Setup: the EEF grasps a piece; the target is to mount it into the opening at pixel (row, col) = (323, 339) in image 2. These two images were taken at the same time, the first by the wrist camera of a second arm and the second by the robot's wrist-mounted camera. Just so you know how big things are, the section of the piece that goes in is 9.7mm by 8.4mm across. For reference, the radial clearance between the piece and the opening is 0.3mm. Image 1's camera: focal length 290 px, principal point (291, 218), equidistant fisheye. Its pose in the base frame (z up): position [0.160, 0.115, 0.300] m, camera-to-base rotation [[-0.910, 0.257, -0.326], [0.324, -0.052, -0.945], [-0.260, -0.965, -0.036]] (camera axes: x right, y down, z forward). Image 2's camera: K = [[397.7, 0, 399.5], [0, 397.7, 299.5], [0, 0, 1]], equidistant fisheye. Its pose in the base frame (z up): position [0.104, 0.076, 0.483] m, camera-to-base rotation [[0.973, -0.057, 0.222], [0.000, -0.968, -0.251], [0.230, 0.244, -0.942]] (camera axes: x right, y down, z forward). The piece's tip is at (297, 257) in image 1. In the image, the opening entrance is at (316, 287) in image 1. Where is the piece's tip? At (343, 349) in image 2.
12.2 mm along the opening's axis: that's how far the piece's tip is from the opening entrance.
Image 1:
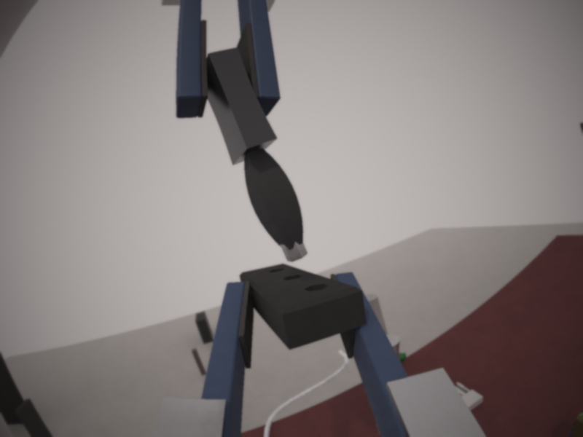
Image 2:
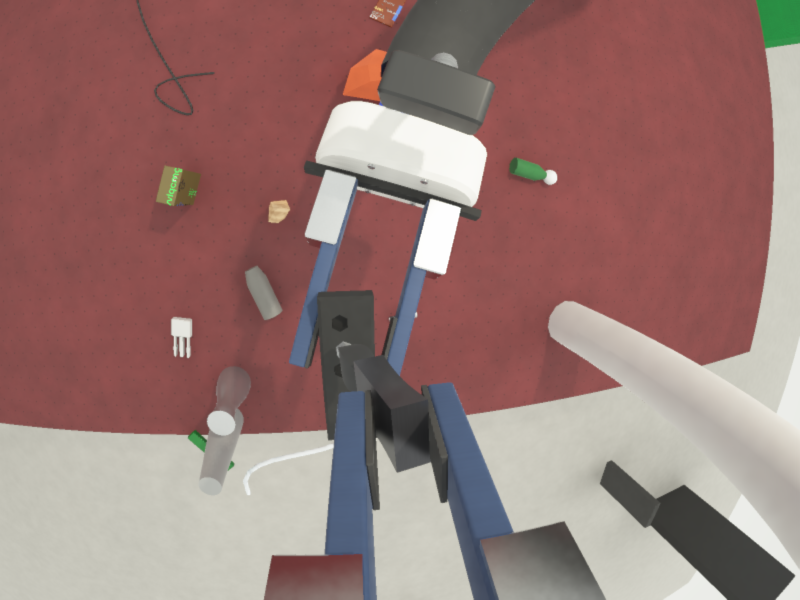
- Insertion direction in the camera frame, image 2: [-0.14, -0.24, 0.96]
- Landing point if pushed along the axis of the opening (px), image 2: (343, 341)
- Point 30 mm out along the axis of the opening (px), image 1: (304, 215)
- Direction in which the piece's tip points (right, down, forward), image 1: [0.39, 0.92, 0.10]
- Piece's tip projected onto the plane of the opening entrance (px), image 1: (302, 284)

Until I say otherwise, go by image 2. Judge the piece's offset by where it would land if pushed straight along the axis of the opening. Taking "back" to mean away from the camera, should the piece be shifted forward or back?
forward

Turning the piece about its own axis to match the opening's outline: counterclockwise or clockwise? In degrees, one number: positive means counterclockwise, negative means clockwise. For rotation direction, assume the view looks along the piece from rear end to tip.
-4
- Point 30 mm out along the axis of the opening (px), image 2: (339, 341)

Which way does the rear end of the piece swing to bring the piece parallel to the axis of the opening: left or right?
Left

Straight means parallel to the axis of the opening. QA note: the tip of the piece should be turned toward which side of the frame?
Right

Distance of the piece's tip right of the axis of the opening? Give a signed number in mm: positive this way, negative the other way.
2.4
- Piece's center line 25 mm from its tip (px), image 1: (275, 205)

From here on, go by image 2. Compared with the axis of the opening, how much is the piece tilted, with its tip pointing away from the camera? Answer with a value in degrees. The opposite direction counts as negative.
2

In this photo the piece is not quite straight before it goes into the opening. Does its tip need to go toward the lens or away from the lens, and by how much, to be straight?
Toward the lens, 2°

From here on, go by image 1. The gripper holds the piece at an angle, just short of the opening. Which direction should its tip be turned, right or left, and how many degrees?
Left, 13 degrees

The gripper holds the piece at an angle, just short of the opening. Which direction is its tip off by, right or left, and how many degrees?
Right, 13 degrees
